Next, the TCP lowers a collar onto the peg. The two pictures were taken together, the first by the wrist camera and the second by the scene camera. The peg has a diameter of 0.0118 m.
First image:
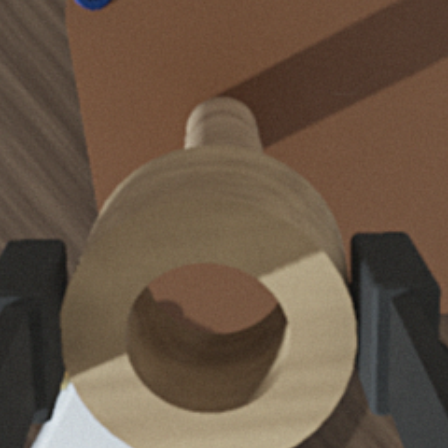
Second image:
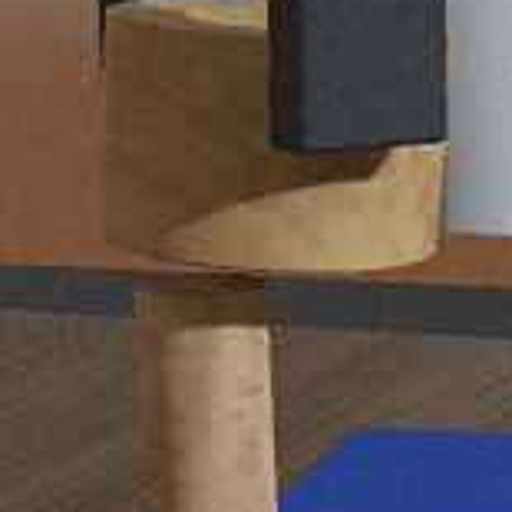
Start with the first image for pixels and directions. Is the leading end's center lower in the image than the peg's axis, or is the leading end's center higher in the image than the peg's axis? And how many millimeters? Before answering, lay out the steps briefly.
Leading end at (216, 268), peg at (227, 211)
Gap along the axis ≈ 3.6 mm
Pushed straight on, it lands at (216, 259)
Its miss has a component of 48.0 px toward the bottom of the picture
Scale that way ≈ 7.95 px/mm
Offset = 48.0 / 7.95 = 6.0 mm
Answer: Lower, 6.0 mm
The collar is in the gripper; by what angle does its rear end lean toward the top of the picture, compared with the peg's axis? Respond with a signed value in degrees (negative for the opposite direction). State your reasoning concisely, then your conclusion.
Leading end at (216, 268)
10 mm back along its center line: (212, 301)
If it were straight, that would be at (217, 293)
The difference has a component of 8.2 px toward the bottom of the picture
At about 8.6 px/mm, that's 8.2 / 8.6 = 1.0 mm
Its rear end leans asin(1.0 / 10) = 6° that way, so its leading end points toward the top of the picture
Answer: -6
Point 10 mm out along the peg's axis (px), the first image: (229, 232)
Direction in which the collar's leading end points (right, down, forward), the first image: [0.04, -0.34, 0.94]
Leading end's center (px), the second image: (265, 239)
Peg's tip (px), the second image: (200, 284)
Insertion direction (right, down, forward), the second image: [0.05, 0.97, 0.25]
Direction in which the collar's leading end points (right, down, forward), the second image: [-0.06, 0.96, 0.26]
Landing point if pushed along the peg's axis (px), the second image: (267, 278)
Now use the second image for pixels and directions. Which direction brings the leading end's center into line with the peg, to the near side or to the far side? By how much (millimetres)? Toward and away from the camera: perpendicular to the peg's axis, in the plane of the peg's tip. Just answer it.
Near side, 1.1 mm
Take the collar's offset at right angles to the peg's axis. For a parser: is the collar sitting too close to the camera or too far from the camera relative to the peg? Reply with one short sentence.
It is too far from the camera.
